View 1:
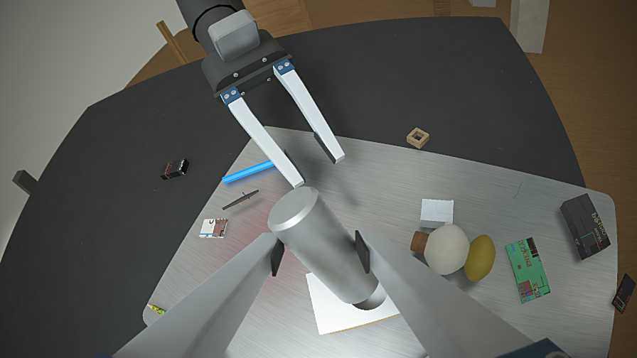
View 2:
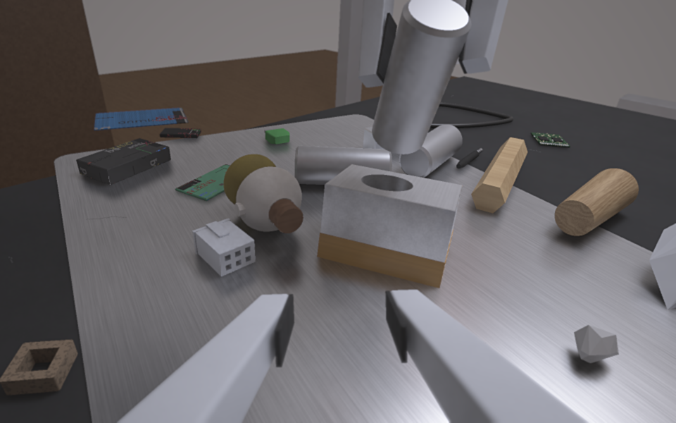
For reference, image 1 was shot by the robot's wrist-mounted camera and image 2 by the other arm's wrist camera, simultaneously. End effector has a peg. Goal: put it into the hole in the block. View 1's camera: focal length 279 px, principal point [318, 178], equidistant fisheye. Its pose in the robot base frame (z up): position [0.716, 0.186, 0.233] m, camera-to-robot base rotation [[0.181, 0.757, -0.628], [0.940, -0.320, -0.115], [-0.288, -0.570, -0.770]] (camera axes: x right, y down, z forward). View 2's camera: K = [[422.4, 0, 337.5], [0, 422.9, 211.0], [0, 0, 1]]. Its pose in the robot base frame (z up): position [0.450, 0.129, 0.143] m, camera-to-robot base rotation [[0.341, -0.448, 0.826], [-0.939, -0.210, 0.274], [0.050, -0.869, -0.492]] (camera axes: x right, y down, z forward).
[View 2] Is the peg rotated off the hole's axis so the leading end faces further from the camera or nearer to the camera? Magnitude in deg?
32.6° further
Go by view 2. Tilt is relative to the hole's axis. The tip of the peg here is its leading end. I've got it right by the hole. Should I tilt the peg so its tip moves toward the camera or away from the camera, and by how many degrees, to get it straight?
Tip toward the camera, 32.6°
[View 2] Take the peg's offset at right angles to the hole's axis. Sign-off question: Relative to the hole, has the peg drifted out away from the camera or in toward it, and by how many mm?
In toward the camera, 1.4 mm
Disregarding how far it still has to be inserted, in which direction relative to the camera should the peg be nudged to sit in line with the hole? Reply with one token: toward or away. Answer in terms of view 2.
away
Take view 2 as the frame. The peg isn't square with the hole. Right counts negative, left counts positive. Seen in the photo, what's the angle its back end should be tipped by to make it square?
7.1°
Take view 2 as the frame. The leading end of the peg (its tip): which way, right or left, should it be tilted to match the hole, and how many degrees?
Right, 7.1°
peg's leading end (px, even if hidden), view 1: [358, 285]
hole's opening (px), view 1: [366, 289]
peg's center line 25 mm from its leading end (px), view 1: [338, 262]
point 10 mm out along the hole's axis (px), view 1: [365, 288]
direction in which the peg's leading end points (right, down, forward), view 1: [0.53, 0.73, 0.43]
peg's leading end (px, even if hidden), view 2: [397, 136]
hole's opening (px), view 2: [387, 182]
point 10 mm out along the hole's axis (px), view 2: [389, 165]
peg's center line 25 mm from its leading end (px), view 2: [409, 101]
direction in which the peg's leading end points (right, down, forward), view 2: [-0.12, 0.56, 0.82]
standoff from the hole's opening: 26.8 mm
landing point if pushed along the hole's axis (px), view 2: [390, 183]
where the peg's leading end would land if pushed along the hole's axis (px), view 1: [363, 288]
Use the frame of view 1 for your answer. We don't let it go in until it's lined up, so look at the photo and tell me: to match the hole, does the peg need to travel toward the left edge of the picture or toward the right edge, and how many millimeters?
Toward the right edge, 2.3 mm
